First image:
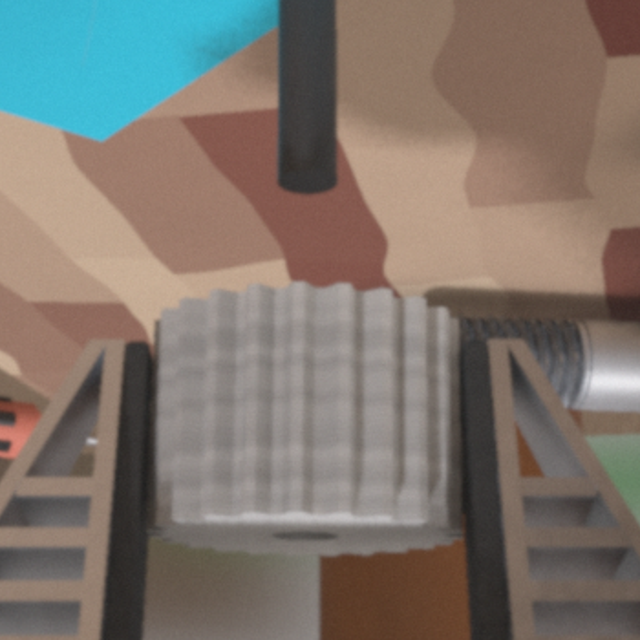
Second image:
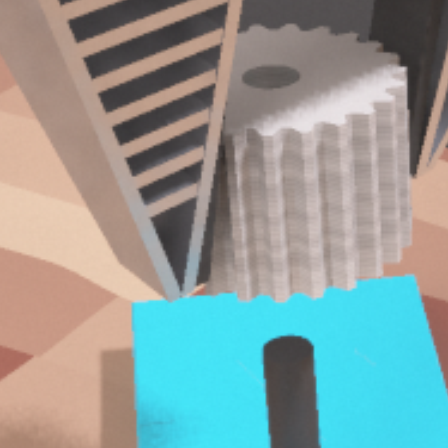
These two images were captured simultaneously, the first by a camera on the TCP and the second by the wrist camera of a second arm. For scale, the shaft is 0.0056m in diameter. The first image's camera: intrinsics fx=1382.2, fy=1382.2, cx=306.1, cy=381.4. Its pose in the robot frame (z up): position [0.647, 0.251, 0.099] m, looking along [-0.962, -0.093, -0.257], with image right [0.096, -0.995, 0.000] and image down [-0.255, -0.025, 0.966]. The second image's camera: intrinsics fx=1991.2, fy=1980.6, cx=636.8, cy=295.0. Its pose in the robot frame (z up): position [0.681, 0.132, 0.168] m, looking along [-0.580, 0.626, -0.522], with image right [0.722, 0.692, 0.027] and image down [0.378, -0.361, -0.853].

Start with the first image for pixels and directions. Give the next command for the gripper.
Shift the gripped gear 0.6 mm away from the camera. Then push it straight on.
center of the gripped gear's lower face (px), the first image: (307, 329)
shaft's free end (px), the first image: (307, 182)
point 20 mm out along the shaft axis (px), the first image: (307, 392)
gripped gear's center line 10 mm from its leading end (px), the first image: (306, 439)
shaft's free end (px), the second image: (287, 348)
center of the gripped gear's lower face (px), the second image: (282, 237)
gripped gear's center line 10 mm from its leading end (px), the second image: (276, 152)
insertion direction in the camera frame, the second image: [-0.03, 0.85, 0.52]
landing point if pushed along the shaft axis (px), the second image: (291, 350)
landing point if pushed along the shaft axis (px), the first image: (307, 180)

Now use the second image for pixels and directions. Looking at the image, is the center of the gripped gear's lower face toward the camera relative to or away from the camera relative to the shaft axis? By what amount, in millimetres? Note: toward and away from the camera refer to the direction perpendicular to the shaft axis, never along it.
toward, 0.4 mm
